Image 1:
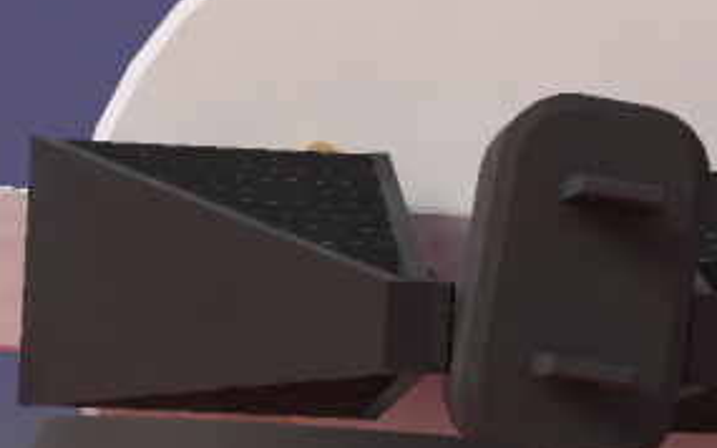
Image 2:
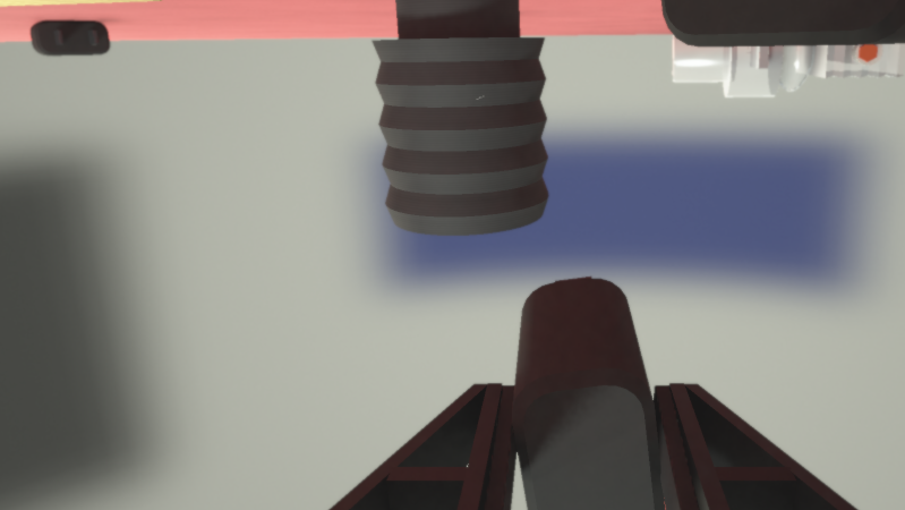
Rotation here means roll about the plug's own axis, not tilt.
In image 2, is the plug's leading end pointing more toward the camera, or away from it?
Away
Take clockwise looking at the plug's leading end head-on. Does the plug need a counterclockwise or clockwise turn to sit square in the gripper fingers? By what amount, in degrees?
7° counterclockwise
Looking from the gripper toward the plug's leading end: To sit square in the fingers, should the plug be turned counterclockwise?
No
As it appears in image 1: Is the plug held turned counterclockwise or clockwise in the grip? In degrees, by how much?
7° clockwise
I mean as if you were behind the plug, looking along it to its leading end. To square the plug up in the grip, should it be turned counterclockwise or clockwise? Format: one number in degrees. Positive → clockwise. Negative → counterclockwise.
+7
